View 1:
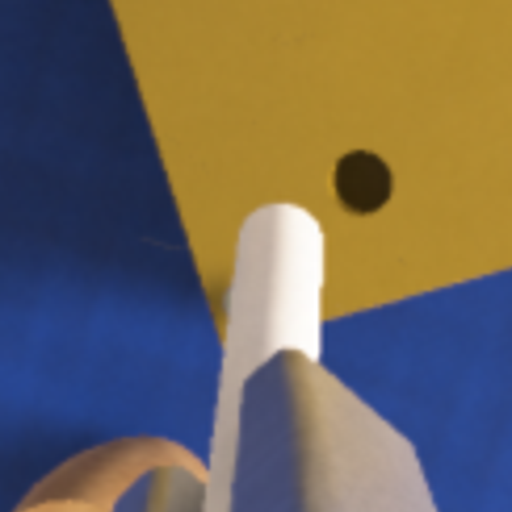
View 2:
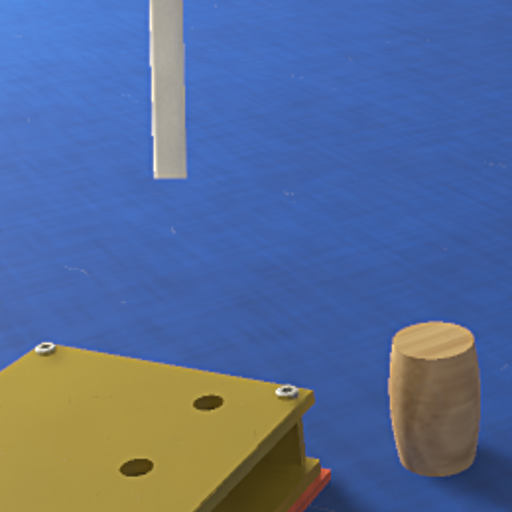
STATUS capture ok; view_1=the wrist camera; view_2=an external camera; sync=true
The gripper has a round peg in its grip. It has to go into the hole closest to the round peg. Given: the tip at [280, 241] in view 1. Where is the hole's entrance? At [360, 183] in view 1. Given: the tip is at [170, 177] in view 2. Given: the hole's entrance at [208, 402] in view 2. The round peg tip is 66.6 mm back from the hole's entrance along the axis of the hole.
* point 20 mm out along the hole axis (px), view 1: [336, 199]
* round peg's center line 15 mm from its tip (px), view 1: [275, 302]
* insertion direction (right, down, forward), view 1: [0.10, -0.15, 0.98]
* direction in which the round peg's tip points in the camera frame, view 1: [-0.06, -0.40, 0.91]
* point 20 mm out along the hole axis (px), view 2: [200, 339]
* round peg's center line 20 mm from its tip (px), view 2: [168, 98]
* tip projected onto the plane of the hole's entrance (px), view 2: [201, 402]
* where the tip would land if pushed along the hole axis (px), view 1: [375, 176]
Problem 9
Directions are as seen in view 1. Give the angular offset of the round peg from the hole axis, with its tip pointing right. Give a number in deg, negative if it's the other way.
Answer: -9
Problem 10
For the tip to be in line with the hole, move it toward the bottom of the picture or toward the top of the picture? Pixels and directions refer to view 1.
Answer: down
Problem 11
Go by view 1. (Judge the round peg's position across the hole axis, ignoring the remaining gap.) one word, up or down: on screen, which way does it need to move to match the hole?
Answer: down
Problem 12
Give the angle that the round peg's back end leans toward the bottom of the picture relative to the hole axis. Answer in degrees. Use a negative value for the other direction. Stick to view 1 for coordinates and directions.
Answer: 15
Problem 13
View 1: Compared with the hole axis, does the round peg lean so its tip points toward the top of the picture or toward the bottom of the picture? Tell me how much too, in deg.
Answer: 15 degrees up
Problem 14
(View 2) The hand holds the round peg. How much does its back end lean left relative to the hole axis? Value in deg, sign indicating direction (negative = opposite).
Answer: -6
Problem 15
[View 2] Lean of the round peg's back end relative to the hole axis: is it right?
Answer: yes
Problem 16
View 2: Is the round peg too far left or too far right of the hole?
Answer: left
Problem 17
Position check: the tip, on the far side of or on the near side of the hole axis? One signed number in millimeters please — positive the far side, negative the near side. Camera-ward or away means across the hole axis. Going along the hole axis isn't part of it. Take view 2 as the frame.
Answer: 1
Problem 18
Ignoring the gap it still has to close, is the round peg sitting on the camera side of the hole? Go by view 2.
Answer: No
